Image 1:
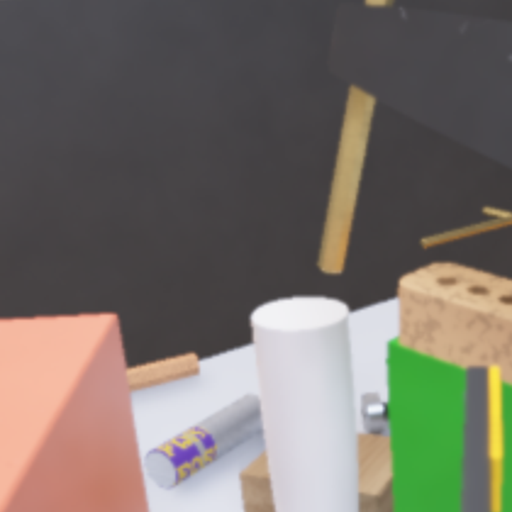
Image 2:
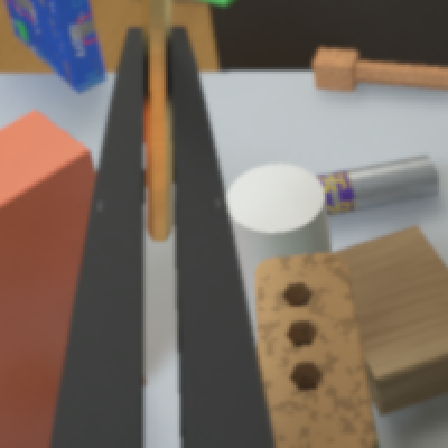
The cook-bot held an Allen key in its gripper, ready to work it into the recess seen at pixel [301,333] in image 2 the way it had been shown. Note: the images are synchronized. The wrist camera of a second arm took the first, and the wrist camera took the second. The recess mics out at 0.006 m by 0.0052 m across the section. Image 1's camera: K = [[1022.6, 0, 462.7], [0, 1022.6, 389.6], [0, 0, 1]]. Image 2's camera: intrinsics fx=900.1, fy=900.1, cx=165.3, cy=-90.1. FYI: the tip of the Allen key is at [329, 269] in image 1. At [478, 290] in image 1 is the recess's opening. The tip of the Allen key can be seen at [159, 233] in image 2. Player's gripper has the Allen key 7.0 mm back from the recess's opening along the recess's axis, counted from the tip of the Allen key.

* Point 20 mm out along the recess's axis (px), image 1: [483, 203]

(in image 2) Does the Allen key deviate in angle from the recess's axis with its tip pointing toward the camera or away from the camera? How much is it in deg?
Away, 7°

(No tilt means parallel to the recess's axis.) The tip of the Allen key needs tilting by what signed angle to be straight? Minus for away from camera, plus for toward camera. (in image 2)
+7°

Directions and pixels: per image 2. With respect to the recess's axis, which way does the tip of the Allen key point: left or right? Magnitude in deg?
Left, 8°

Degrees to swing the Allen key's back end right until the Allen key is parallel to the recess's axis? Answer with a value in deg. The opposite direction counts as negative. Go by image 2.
-8
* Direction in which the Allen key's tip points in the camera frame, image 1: [-0.23, 0.90, 0.37]
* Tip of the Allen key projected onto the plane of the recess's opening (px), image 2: [165, 256]
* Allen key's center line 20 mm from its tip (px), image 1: [346, 177]

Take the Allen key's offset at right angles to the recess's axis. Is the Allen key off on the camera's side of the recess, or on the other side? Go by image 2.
the other side

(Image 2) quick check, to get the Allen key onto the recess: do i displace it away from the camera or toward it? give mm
toward the camera, 24.0 mm
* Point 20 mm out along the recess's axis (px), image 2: [291, 261]

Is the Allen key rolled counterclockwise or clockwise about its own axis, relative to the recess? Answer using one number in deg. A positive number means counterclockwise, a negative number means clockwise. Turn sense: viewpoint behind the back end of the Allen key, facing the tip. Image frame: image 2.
3

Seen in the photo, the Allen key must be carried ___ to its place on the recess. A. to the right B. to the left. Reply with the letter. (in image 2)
A

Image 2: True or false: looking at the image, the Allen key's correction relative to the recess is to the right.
True
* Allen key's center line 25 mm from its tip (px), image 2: [158, 153]
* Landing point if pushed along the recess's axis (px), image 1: [330, 300]

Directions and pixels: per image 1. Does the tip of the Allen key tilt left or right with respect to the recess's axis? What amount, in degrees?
Left, 11°

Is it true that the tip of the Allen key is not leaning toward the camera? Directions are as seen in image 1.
No

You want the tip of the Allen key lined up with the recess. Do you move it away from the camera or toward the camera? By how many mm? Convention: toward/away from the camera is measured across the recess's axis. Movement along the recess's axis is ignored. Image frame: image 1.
Away, 8.5 mm

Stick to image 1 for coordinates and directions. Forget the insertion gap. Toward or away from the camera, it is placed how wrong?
Too much toward the camera
